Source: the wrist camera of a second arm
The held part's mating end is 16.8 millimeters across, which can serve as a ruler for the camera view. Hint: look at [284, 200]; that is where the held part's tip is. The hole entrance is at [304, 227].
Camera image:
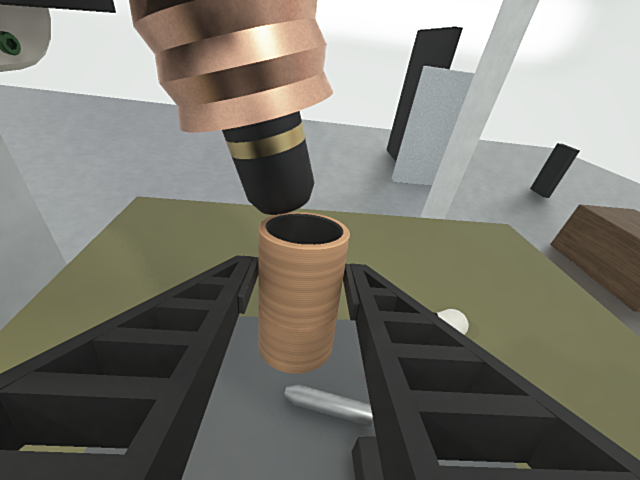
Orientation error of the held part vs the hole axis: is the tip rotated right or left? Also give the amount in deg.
right, 16 degrees
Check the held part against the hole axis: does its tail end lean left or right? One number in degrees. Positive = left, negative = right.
16
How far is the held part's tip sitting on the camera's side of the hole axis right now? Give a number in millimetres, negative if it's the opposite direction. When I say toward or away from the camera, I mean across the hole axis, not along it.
-0.9
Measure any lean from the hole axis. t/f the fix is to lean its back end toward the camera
false
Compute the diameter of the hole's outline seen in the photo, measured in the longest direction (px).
74 px
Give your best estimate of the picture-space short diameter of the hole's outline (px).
29 px
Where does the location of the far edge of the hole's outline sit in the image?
[304, 214]
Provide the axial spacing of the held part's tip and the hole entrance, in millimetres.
6.5 mm
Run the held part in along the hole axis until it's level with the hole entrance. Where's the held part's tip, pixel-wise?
[283, 224]
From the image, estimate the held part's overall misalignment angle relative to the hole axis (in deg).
19 degrees
